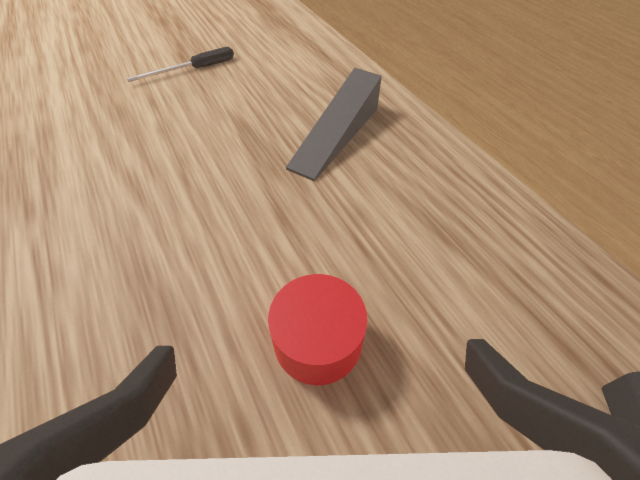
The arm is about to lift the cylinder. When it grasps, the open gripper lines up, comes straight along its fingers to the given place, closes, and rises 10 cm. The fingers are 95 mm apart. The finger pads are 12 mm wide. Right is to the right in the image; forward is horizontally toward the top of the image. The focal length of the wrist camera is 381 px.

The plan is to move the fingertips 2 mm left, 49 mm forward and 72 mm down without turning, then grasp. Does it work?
Yes.

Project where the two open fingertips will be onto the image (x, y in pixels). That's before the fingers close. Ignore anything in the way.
(231, 321) and (402, 318)

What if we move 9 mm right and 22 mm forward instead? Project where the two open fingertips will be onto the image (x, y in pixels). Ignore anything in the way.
(214, 303) and (476, 297)

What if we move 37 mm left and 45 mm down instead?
(119, 399) and (345, 394)

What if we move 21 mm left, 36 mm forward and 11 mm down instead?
(151, 283) and (385, 279)

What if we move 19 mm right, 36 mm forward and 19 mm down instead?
(253, 293) and (476, 289)

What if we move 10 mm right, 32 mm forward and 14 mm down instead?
(228, 295) and (461, 290)

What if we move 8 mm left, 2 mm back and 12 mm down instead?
(161, 378) and (432, 372)
